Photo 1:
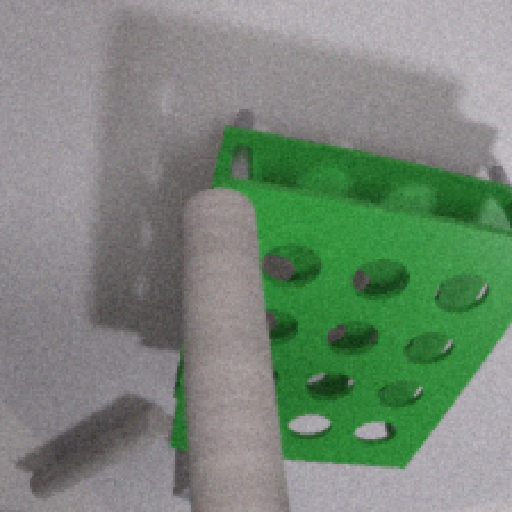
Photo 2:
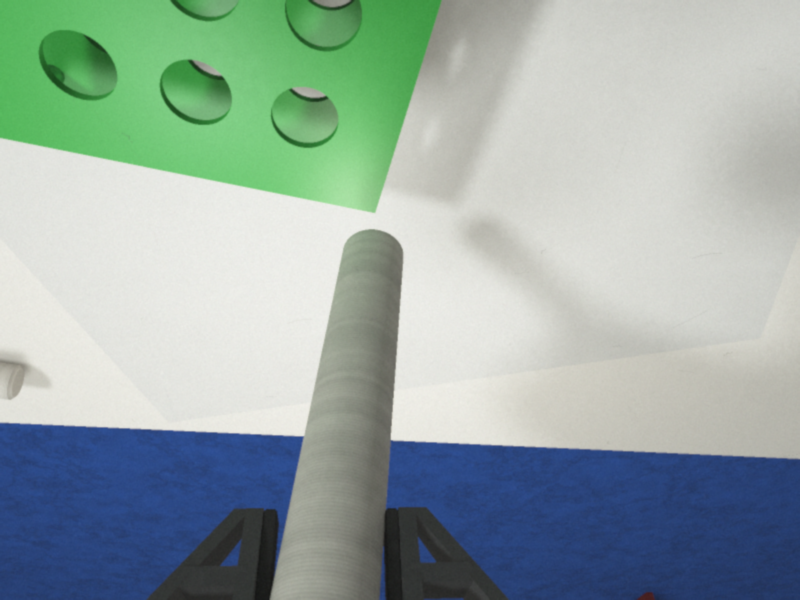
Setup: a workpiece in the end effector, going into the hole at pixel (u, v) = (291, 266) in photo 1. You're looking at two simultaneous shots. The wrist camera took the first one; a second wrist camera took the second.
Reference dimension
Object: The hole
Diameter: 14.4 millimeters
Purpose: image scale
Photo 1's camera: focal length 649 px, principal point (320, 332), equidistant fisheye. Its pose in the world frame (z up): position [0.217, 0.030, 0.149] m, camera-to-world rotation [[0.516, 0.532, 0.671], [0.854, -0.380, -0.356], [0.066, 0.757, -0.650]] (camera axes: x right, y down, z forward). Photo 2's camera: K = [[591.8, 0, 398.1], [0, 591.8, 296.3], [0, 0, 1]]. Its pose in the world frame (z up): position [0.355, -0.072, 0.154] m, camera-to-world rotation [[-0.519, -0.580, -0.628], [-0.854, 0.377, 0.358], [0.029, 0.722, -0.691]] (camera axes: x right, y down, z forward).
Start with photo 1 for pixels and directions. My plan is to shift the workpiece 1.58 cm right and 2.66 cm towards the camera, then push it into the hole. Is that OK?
Not yet. That move goes the wrong way. Tilt the workpiece's rear end 5 degrees left and 6 degrees towards the camera, pivoting on its tip. Shift the workpiece 1.58 cm right and 2.66 cm away from the camera. Then guide it straight in.

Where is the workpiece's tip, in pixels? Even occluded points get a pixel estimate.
(217, 210)

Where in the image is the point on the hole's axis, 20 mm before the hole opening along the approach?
(294, 330)

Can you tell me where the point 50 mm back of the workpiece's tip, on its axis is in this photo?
(234, 448)

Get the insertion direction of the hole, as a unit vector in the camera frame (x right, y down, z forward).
[-0.07, -0.76, 0.65]

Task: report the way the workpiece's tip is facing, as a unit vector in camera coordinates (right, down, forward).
[-0.14, -0.82, 0.56]

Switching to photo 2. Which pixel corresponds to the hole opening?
(304, 118)

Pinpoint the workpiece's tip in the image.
(373, 251)

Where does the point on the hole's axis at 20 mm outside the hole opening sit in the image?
(296, 172)

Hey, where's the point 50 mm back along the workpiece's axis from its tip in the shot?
(349, 422)

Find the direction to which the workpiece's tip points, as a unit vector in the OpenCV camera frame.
[0.05, -0.64, 0.77]

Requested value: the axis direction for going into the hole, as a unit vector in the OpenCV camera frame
[-0.03, -0.72, 0.69]

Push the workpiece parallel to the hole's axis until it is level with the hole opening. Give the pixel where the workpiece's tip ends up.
(373, 218)

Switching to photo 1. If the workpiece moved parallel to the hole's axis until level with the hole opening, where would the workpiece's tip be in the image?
(220, 174)
